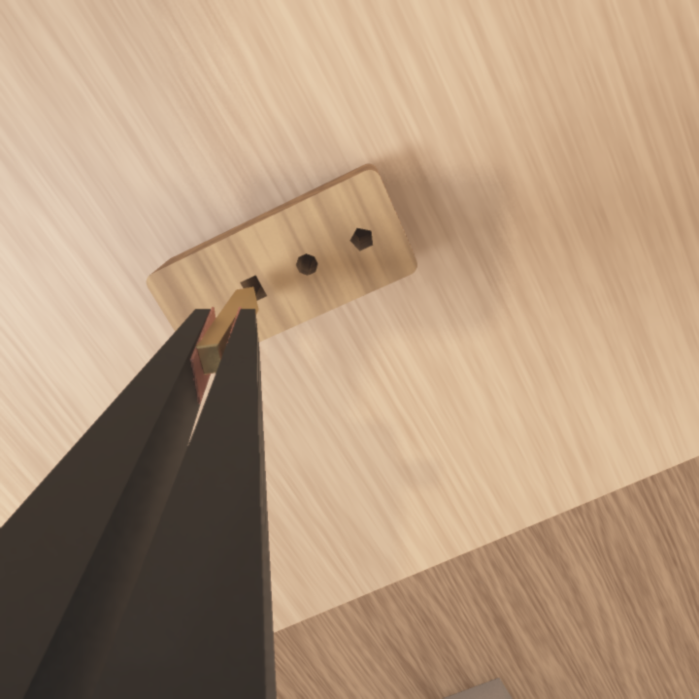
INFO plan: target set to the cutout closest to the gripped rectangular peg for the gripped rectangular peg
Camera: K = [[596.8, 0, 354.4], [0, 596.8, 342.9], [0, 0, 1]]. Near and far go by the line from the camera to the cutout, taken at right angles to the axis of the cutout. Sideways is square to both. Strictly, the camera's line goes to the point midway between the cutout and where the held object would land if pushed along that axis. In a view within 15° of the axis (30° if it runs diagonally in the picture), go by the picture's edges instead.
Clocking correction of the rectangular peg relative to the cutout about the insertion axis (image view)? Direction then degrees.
CCW 16 deg
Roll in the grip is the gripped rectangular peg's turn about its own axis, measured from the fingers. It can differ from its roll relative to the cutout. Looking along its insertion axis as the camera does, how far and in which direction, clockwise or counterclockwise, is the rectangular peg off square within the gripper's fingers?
It's 9° counterclockwise off square in the fingers.
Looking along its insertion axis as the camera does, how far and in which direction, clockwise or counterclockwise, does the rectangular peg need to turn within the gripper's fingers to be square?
It needs to turn 9° clockwise in the fingers.
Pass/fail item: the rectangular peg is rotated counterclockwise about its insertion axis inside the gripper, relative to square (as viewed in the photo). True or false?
True
